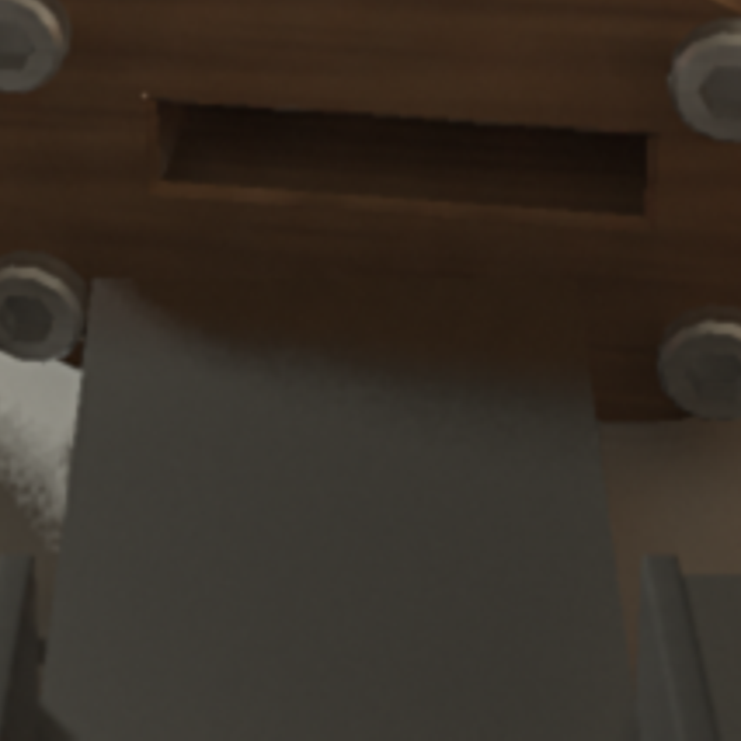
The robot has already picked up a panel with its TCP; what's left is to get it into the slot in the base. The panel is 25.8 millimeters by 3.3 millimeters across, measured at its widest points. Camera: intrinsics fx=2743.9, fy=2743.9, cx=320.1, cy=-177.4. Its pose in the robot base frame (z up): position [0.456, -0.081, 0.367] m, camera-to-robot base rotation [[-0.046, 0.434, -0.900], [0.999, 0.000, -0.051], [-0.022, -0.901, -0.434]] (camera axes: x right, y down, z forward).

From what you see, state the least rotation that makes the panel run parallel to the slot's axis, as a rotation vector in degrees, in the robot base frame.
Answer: [0, -1, -9]

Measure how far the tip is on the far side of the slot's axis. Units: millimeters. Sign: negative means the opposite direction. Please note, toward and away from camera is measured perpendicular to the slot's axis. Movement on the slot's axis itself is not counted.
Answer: 3

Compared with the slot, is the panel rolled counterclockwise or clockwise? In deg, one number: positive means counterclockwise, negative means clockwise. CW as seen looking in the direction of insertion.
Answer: -1.3

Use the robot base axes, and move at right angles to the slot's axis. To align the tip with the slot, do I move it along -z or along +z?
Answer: +z

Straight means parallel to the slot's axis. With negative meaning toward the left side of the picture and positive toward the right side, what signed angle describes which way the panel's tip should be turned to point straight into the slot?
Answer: +9.3°

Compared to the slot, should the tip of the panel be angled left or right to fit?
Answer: Right.

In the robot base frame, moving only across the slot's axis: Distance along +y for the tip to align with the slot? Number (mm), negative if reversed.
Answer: 2

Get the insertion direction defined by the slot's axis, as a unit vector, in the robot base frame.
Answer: [-0.99, 0.12, 0.00]
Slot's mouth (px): [397, 164]
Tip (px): [334, 302]
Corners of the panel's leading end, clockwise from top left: [93, 276], [575, 276], [573, 327], [95, 327]
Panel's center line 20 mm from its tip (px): [336, 556]
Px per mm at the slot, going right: 17.7
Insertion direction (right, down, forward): [0.16, -0.43, 0.89]
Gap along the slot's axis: 10 mm
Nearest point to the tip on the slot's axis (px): [371, 268]
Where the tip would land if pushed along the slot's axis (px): [362, 197]
